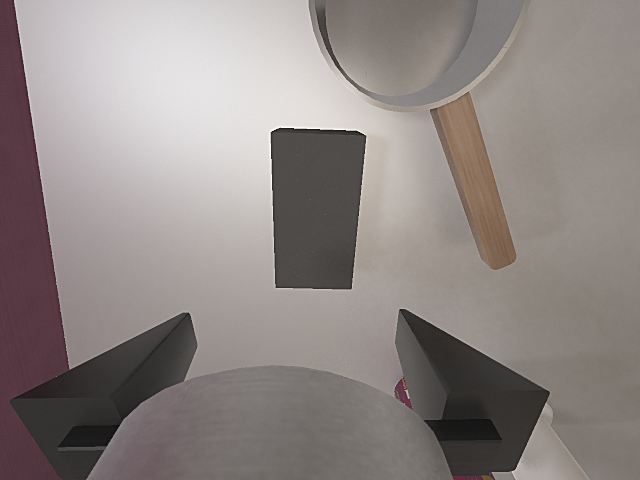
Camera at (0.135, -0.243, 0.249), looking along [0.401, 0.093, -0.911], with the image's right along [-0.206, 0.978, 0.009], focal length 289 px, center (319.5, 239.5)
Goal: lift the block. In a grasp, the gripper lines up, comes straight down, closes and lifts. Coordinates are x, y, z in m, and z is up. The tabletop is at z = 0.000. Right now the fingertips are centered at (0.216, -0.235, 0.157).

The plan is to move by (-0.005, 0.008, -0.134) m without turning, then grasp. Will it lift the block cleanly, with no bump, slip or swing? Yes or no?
Yes
